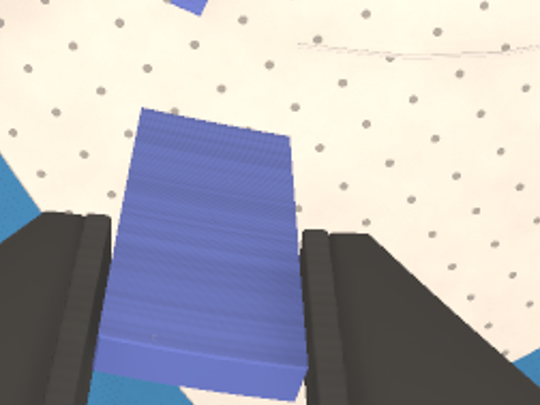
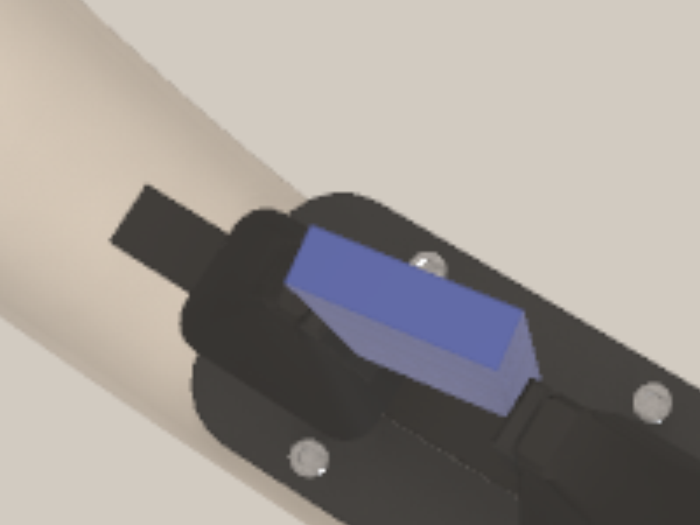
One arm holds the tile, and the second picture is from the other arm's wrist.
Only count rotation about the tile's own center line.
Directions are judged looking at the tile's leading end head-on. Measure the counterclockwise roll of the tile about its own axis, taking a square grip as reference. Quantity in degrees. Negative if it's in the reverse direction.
8
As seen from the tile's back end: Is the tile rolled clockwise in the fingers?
yes
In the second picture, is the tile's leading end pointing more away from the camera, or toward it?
toward
